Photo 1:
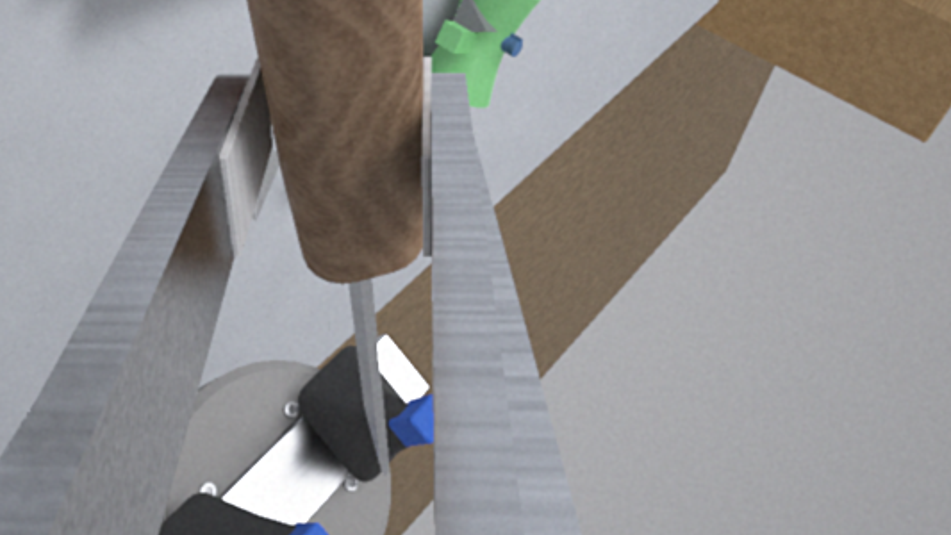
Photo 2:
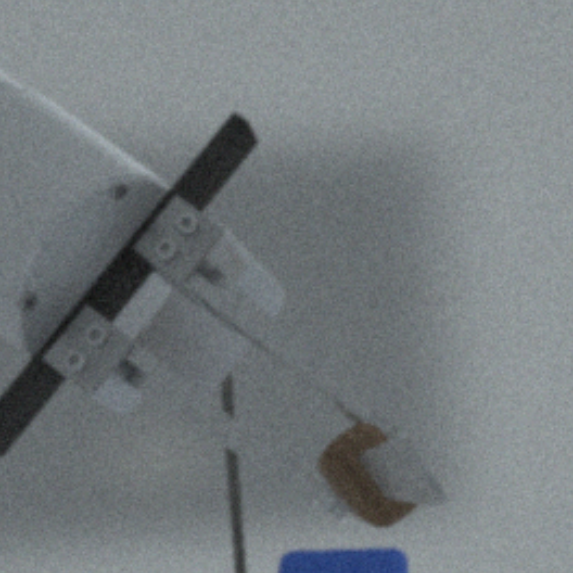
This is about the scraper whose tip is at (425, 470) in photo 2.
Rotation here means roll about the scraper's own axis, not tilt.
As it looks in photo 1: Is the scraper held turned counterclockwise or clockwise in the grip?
counterclockwise
